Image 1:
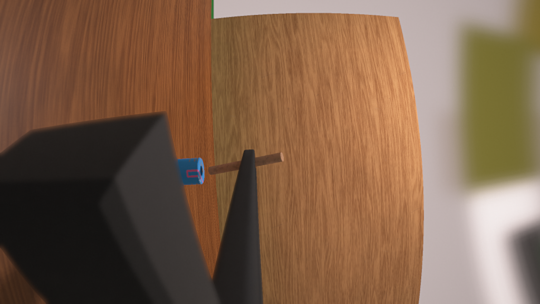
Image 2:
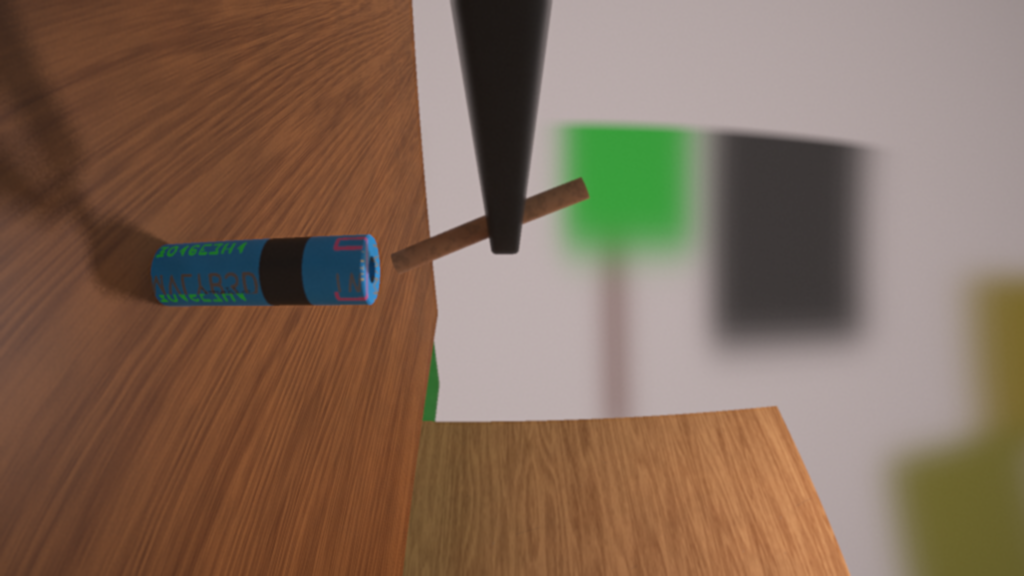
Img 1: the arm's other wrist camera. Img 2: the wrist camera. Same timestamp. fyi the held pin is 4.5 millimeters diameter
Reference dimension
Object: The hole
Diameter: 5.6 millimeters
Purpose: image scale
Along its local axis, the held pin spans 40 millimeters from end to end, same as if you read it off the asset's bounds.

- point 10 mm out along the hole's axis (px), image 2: [419, 268]
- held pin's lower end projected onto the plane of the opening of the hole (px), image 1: [200, 171]
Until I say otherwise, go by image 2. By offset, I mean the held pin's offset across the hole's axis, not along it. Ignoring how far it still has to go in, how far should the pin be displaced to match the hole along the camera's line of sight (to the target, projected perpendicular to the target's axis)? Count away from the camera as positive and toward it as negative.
+0.9 mm
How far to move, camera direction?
0.9 mm away from the camera.
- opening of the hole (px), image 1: [201, 170]
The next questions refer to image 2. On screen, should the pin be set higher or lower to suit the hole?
lower
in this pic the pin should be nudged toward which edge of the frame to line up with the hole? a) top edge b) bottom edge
b
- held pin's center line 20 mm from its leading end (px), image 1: [243, 164]
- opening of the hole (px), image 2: [372, 269]
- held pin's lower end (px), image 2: [396, 264]
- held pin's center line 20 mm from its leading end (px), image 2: [487, 226]
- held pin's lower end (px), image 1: [210, 170]
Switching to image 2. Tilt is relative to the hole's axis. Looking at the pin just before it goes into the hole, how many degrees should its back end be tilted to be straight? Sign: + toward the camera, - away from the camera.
-5°
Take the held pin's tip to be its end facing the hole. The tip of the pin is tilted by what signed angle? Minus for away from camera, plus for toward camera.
-5°
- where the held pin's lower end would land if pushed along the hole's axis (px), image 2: [370, 264]
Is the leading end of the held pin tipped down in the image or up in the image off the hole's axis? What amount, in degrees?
21° down
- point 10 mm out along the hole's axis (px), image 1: [219, 169]
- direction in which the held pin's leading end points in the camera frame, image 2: [-0.93, 0.36, 0.11]
